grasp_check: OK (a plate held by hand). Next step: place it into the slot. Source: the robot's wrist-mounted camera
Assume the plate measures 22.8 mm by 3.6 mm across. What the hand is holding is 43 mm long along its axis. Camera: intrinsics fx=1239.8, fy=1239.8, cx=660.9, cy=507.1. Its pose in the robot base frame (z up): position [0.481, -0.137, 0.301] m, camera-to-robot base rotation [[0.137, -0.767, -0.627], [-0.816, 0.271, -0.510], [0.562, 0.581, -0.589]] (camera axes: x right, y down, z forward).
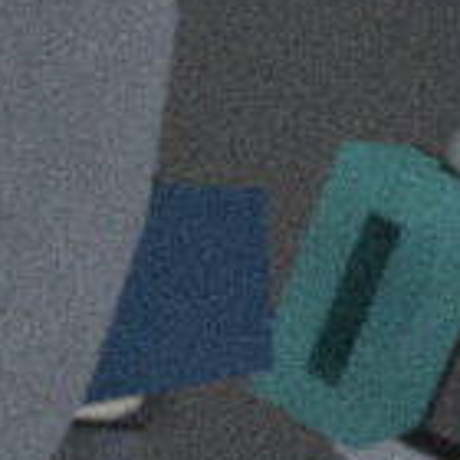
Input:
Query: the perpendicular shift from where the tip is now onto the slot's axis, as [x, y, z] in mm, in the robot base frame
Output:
[-1.6, -3.7, 6.1]
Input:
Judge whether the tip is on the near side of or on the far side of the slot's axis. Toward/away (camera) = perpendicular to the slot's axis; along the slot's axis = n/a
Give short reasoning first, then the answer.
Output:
Tip at (258,279), slot at (350,301)
Gap along the axis ≈ 11.6 mm
Pushed straight in, it lands at (305,274)
Its miss has a component of 38.7 px to the far side
Scale that way ≈ 6.54 px/mm
Offset = 38.7 / 6.54 = 5.9 mm
So: far side
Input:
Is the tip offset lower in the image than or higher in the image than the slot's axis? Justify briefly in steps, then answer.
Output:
Tip at (258,279), slot at (350,301)
Gap along the axis ≈ 11.6 mm
Pushed straight in, it lands at (305,274)
Its miss has a component of 32.7 px toward the top of the picture
Scale that way ≈ 7.51 px/mm
Offset = 32.7 / 7.51 = 4.4 mm
So: higher
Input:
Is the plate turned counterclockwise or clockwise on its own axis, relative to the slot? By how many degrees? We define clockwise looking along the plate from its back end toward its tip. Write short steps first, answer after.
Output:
Across its tip, its midline runs from (253,187) to (262,368)
Matched to the slot, that would run from (288,198) to (229,357)
So it's rolled about 26° counterclockwise
So: 26 deg counterclockwise
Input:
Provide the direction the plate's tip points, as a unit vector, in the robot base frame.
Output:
[-0.38, -0.77, -0.51]
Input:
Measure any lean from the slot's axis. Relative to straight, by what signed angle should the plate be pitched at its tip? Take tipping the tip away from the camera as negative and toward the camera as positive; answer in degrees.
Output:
-2°
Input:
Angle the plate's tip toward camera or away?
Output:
away
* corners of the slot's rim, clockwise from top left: (366,209), (400,228), (334,388), (302,370)
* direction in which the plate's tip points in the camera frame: [0.29, -0.22, 0.93]
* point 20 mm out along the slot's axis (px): (269,314)
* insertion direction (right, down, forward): [0.26, -0.24, 0.94]
